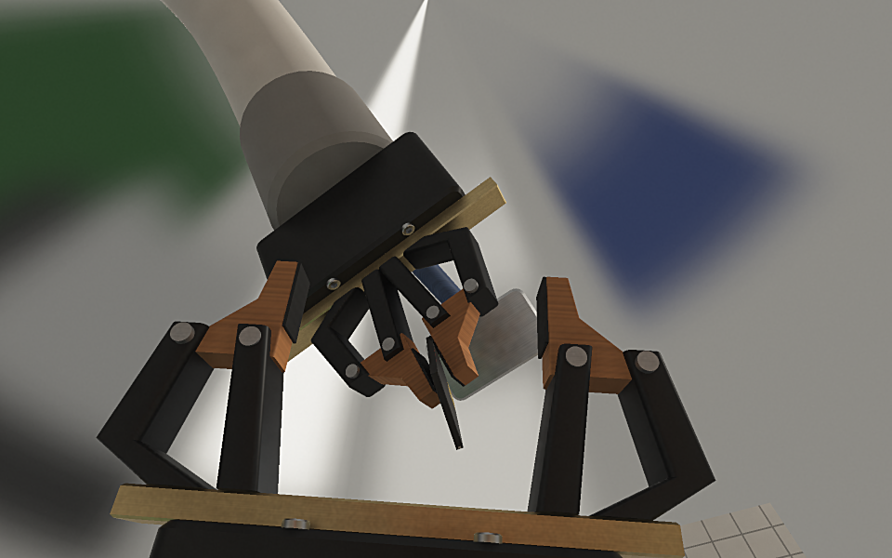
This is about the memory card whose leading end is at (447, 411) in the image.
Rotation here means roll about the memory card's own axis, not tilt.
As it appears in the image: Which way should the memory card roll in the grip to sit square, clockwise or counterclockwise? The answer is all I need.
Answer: Counterclockwise
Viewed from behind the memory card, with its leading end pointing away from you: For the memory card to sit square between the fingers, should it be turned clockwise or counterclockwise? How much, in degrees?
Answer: Clockwise, 18°
